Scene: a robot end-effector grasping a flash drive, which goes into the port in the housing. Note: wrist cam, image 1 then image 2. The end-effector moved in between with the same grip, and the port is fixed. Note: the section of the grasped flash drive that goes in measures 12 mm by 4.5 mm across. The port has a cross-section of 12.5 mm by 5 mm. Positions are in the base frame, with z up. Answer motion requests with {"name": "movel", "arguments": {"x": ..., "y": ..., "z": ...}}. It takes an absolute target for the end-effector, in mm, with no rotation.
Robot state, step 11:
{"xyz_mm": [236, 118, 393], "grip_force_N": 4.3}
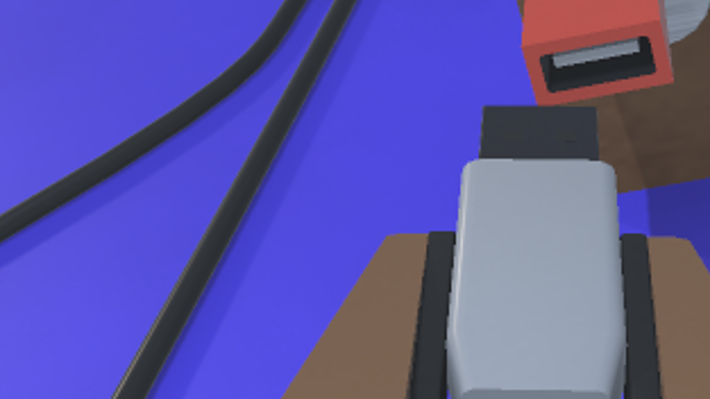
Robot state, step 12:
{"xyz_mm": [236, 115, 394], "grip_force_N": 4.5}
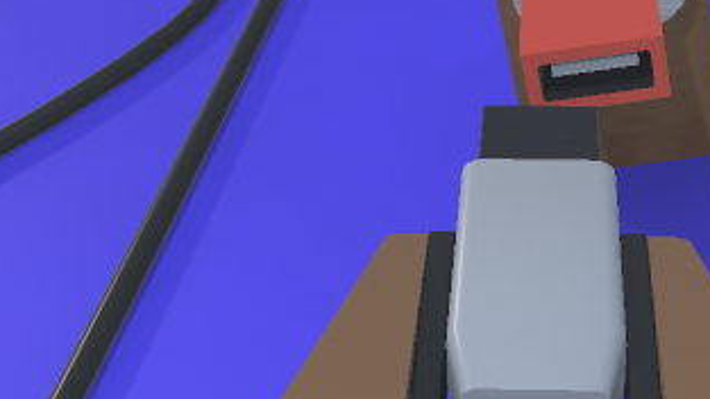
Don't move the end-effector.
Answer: {"name": "movel", "arguments": {"x": 236, "y": 115, "z": 394}}

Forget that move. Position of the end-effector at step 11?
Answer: [236, 118, 393]
